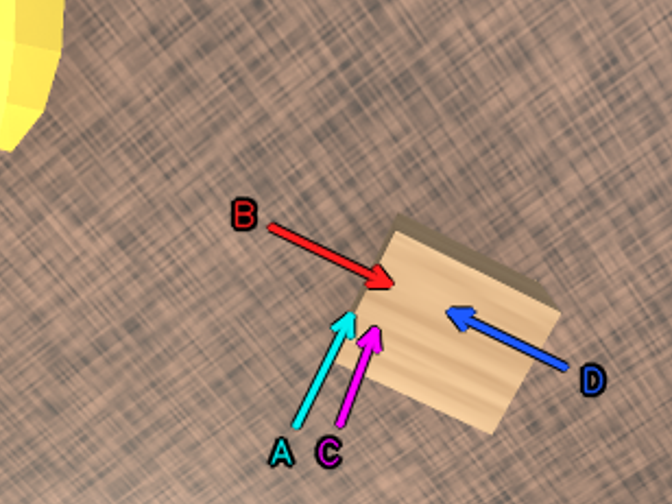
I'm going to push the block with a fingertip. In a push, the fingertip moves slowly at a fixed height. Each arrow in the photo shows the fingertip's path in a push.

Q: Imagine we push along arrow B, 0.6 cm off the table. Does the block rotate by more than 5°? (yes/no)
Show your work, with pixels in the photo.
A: The push goes from [271, 227] to [388, 283].
In the photo, it goes mostly right.
The center of mass is at [442, 318]. Projected to the push's height, it's at [441, 308].
The push's line passes through the center of mass.
Pushing right, through the center of mass, slides it with almost no turn.
Answer: no
